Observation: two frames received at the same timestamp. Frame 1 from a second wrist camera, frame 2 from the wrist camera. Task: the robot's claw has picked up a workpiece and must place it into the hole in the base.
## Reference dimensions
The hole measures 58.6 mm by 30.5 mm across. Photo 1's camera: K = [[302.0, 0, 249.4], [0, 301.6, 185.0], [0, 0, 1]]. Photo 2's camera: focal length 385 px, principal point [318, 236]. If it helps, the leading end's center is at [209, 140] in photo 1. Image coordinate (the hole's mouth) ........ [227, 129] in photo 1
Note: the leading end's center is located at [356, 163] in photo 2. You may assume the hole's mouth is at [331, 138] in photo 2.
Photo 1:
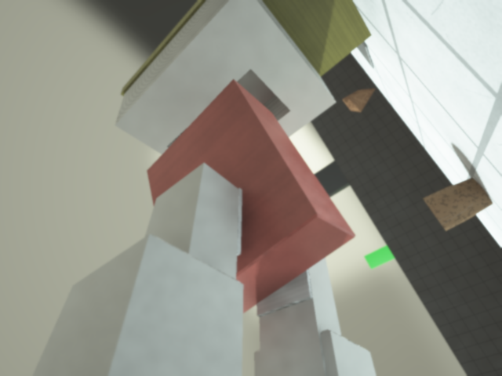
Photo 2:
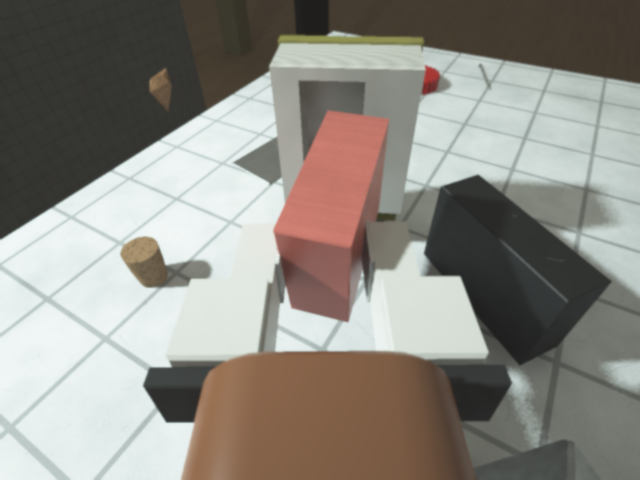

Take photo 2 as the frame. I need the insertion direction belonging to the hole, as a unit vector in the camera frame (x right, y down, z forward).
[0.11, -0.71, 0.70]

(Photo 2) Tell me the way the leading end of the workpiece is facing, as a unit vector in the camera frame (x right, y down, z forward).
[0.28, -0.77, 0.57]

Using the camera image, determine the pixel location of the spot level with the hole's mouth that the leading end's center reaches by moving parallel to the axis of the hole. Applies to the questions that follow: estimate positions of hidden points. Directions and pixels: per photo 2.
[358, 138]

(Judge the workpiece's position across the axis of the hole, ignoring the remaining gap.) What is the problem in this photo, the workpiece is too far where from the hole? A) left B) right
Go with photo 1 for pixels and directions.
A

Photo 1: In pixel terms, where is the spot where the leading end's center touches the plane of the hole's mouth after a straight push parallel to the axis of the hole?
[207, 113]

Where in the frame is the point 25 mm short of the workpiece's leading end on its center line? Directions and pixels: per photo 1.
[226, 181]

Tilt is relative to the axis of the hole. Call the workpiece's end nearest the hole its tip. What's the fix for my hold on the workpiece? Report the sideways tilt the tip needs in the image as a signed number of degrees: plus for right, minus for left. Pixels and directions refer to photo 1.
12°

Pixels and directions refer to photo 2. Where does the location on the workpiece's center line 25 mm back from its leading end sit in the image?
[343, 202]

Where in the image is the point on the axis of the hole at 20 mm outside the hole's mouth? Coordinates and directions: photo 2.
[327, 160]

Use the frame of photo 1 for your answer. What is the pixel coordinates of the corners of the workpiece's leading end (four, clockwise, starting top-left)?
[233, 79], [270, 112], [191, 187], [148, 169]

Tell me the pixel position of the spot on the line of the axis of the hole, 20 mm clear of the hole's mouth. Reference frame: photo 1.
[231, 154]

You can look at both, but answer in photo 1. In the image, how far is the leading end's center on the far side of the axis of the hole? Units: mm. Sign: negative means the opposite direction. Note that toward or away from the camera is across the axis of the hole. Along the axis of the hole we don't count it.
-10

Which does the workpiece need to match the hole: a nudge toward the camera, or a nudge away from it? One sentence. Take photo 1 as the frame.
It needs a nudge away from the camera.

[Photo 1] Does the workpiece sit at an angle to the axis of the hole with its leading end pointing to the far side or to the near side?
near side

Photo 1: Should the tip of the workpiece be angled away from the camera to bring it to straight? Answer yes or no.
yes

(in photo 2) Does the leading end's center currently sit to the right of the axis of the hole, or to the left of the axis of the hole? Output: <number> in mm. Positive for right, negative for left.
13

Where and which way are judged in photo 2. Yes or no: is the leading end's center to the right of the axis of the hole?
yes
